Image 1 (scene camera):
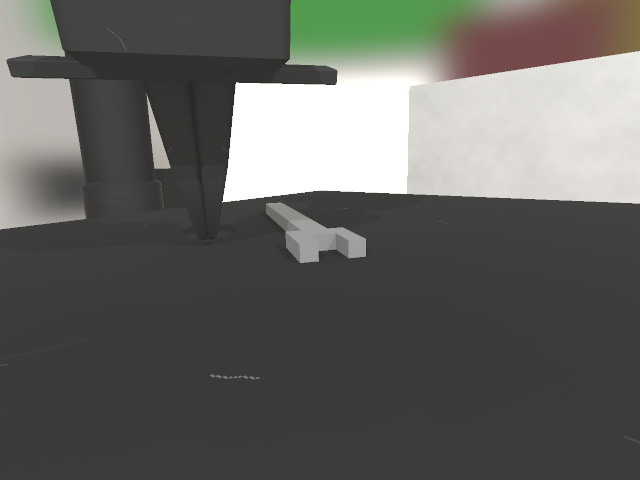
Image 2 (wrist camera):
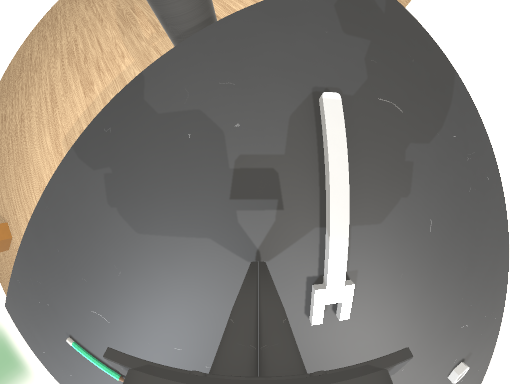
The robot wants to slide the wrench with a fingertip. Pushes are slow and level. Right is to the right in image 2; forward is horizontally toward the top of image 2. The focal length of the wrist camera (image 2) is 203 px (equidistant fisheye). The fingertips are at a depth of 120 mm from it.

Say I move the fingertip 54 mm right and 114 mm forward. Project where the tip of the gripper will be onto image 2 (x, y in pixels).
[338, 89]

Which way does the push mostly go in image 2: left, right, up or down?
up

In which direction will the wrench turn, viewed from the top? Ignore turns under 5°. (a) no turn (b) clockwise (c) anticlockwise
b

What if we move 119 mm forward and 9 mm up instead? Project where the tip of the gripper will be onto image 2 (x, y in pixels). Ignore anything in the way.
[258, 69]
